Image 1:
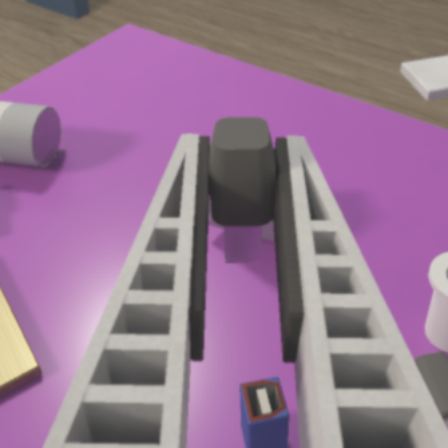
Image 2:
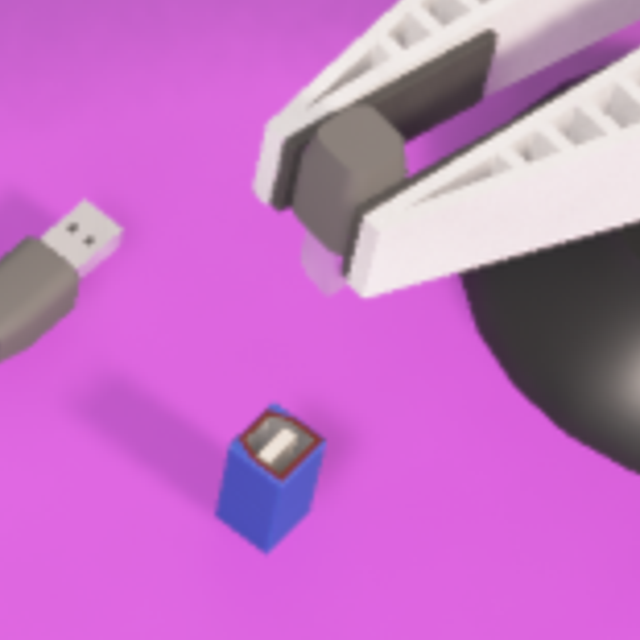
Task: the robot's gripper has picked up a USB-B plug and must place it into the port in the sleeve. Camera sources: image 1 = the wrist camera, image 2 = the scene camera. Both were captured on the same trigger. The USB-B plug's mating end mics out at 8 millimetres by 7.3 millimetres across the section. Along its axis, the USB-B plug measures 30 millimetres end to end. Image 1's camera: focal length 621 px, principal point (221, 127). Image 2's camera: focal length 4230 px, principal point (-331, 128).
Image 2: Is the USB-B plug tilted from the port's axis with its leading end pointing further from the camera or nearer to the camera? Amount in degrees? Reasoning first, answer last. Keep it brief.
If it were straight, the USB-B plug would be seen about 35° from end-on
It's seen about 36° from end-on
Its top leans 36 - 35 = 1° further from the camera, so its leading end points nearer to the camera
Answer: nearer, 1 degree
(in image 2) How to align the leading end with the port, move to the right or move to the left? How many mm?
left, 2.2 mm
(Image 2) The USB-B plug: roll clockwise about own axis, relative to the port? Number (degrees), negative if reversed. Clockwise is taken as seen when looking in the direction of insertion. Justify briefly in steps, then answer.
Across its leading end, its midline runs from (315, 249) to (349, 284)
Matched to the port, that would run from (311, 252) to (352, 281)
So it's rolled about 11° clockwise
Answer: 11
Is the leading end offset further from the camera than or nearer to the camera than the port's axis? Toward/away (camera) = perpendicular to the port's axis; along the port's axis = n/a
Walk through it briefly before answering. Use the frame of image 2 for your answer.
Image 2: leading end at (332, 266), port at (277, 442)
Image 1: leading end at (243, 248), port at (263, 399)
Let g be the gap along the axis, d the offset away from image 2's camera, and s the offset to the right in image 2
s ≈ 2.2 mm
In image 2 it looks 25.5 mm out along the axis: 0.54 g + 0.84 d = 25.5
In image 1 it looks 28.1 mm out along the axis: 0.51 g - 0.64 d - 0.58 s = 28.1
Solving: g = 53.0 mm, d = -3.7 mm
Answer: nearer
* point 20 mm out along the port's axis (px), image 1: (264, 351)
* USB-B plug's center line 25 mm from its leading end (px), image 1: (241, 153)
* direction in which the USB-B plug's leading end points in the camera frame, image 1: [0.03, 0.80, 0.59]
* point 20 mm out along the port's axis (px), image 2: (293, 369)
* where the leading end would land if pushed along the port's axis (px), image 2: (287, 467)
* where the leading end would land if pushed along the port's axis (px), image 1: (246, 393)
